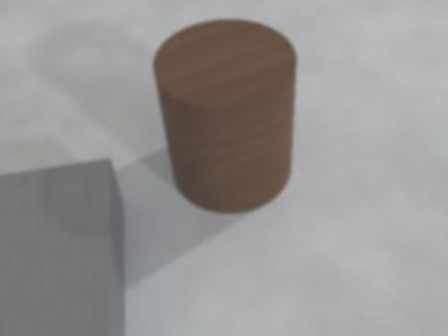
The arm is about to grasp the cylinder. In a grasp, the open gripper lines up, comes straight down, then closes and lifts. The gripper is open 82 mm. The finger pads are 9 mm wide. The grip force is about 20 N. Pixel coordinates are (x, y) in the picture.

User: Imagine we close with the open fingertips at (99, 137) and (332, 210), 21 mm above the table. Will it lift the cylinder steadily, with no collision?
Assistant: No.
